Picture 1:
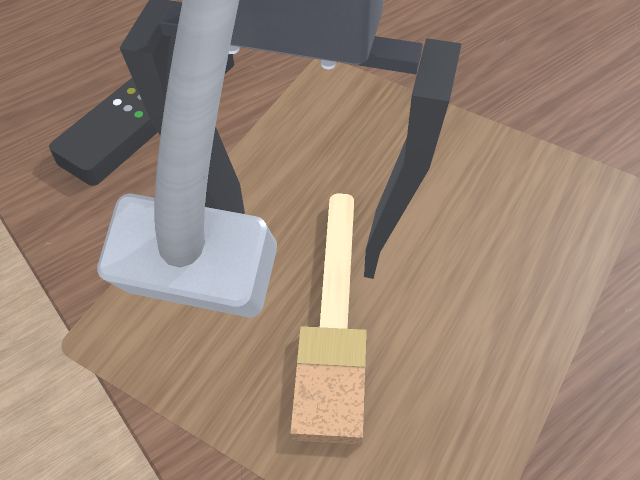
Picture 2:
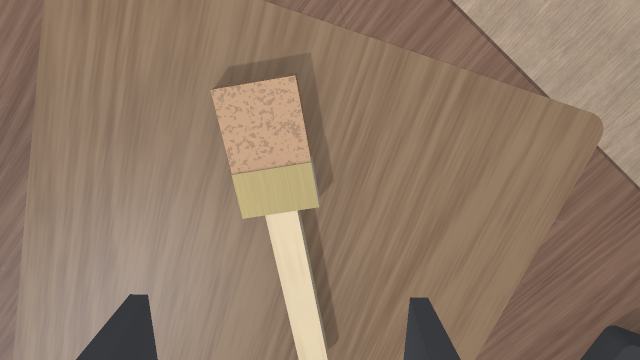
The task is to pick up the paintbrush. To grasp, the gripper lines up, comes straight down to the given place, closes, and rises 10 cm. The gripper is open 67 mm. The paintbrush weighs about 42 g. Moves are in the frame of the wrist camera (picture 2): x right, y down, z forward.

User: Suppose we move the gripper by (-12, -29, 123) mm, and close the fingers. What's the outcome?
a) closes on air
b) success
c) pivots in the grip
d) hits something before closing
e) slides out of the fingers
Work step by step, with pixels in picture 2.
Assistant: Open fingertips: (218, 200) and (340, 202)
Their height above the table: 9 mm
Way in: clear.
The fingers overlap it by 4 mm from their tips.
Width at the pads: 45 mm
Once gripped, the pads press on it about 5° from head-on.
Weight: about 42 g
Center of mass: (282, 212), 9 mm horizontally from the middle of where it's gripped
The pads can hold that.
Answer: b

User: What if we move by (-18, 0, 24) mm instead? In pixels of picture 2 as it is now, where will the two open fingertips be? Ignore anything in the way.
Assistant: (127, 305) and (335, 307)

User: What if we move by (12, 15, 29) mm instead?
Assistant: (224, 346) and (426, 348)

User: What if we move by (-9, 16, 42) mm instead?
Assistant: (172, 335) and (357, 337)
